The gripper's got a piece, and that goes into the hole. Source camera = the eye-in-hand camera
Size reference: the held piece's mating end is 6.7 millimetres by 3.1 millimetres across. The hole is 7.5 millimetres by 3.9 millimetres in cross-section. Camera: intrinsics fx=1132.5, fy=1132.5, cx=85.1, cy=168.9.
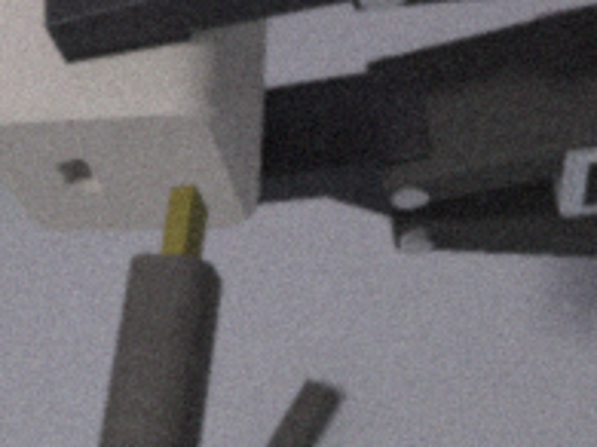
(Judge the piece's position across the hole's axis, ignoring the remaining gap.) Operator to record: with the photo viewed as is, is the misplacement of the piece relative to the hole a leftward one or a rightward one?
Rightward
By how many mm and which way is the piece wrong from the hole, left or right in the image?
12.9 mm right
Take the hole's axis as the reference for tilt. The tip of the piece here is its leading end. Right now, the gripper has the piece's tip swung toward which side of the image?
Right
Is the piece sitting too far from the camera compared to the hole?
No
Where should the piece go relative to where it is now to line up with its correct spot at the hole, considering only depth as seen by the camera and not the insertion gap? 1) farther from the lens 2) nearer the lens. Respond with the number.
1
